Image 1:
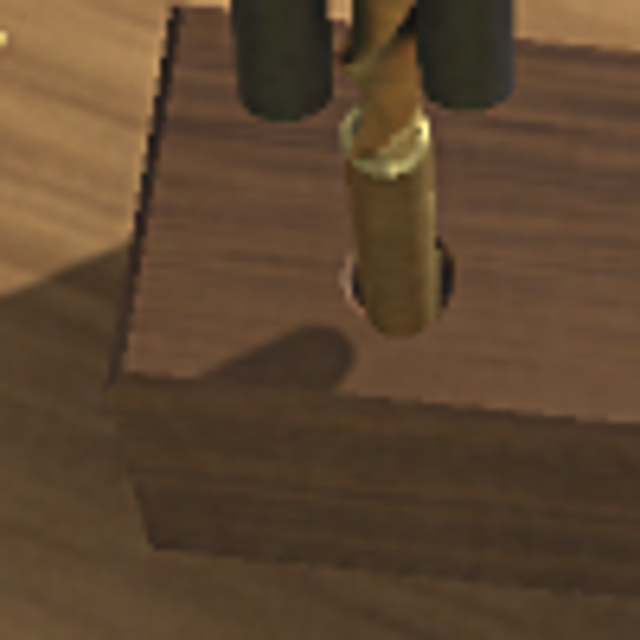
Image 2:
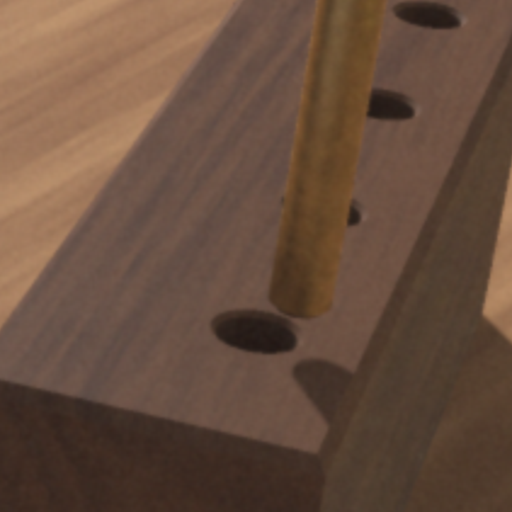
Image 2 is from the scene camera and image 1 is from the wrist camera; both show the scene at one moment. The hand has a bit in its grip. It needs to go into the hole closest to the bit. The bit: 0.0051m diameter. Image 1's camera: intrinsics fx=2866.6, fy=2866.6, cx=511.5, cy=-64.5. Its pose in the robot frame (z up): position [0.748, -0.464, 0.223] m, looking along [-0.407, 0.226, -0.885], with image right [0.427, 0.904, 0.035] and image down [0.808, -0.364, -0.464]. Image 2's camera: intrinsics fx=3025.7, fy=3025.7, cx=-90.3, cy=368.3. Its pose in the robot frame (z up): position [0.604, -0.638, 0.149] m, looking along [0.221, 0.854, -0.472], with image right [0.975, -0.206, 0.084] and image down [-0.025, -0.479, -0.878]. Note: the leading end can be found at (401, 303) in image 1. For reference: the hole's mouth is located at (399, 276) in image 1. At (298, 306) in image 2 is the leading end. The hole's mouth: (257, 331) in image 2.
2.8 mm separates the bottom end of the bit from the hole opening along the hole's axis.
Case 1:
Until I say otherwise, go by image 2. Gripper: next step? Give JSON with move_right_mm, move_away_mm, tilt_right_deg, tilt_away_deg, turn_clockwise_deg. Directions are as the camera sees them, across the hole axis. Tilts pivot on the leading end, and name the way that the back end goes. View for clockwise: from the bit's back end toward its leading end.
{"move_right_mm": -3.0, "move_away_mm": 0.0, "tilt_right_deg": -1, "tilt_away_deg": 2, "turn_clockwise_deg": 0}

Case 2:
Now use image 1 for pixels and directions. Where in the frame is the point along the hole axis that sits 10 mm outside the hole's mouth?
(399, 221)

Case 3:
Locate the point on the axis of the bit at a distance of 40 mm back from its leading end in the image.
(377, 51)

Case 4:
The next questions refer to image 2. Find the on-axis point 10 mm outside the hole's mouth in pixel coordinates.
(274, 218)

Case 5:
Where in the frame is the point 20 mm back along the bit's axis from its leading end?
(338, 77)

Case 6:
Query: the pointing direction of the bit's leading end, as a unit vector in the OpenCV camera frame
[-0.09, 0.86, 0.50]

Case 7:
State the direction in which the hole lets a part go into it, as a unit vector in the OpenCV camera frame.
[-0.08, 0.88, 0.47]

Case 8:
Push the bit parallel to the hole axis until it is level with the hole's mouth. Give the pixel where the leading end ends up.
(293, 337)

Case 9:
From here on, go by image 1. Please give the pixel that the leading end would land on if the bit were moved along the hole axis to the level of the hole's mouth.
(401, 317)

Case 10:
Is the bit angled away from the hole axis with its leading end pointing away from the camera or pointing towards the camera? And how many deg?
Away, 1°
